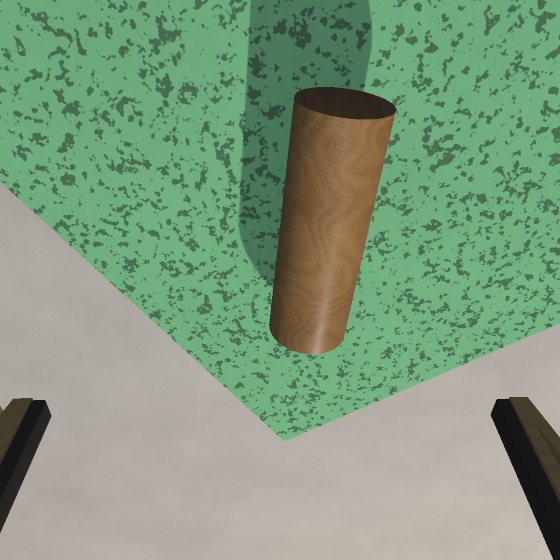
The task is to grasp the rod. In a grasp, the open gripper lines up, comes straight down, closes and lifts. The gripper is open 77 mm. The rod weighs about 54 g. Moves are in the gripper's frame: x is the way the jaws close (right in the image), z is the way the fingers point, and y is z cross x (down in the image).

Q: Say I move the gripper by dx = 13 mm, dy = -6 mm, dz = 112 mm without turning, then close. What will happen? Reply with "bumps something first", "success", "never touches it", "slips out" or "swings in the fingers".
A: success
